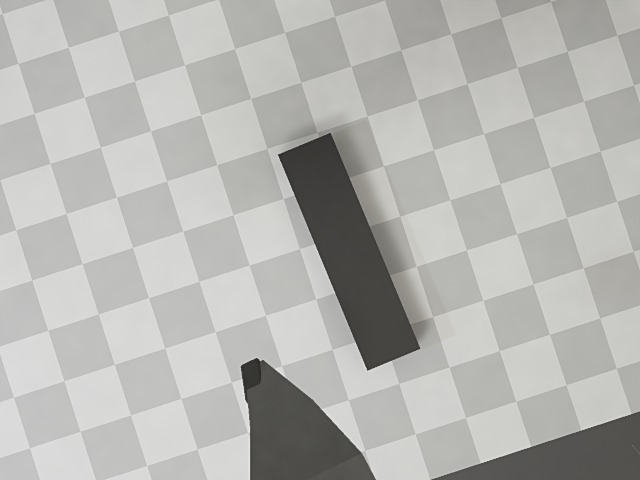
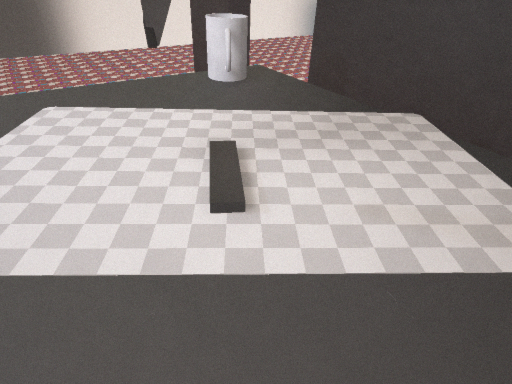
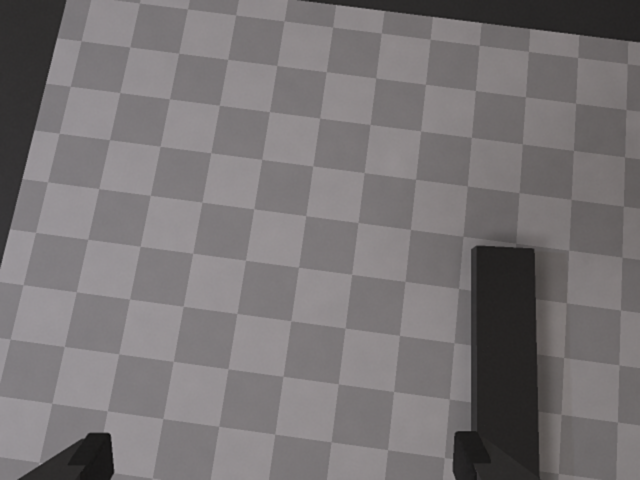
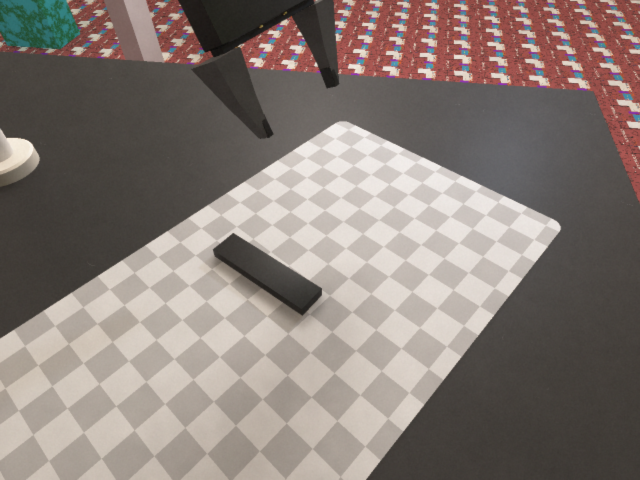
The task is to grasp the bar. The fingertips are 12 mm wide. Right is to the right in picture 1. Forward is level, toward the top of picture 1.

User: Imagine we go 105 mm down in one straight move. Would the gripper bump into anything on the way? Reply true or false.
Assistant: false
